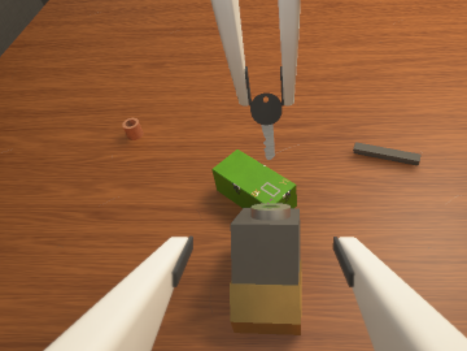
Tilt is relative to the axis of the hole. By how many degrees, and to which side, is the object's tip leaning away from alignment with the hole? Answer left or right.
3 degrees, right
